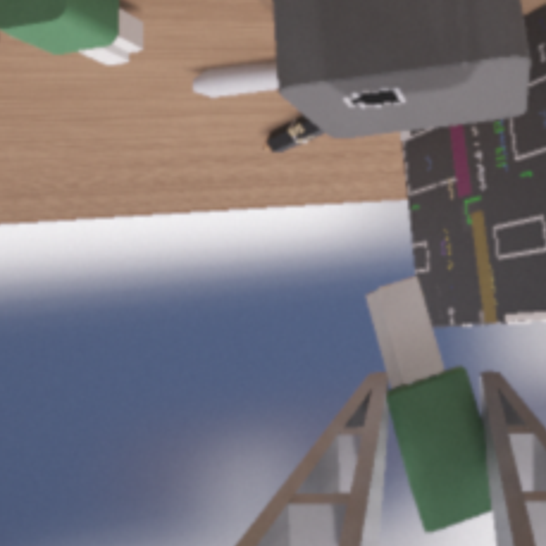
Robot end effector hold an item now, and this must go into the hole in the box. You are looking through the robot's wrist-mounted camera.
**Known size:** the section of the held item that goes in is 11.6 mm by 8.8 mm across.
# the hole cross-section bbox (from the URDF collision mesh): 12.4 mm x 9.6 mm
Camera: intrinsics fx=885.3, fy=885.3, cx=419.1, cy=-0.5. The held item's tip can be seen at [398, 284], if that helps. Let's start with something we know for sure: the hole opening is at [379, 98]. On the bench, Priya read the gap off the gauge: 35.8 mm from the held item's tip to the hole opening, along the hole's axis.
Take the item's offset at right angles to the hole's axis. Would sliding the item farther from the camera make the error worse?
No
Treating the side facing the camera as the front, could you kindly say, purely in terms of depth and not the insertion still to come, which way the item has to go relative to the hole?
Toward the back
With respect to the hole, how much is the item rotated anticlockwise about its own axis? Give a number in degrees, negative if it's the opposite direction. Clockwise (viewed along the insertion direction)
-5
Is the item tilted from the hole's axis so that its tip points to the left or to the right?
left
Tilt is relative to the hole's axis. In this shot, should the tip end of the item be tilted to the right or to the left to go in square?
It should be tilted to the right.
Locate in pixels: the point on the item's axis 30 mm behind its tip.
[454, 479]
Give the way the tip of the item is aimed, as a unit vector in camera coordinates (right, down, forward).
[-0.30, -0.89, 0.35]
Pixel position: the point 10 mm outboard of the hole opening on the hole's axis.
[384, 148]
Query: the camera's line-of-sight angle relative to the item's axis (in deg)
86 degrees
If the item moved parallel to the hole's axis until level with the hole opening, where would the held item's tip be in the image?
[377, 75]
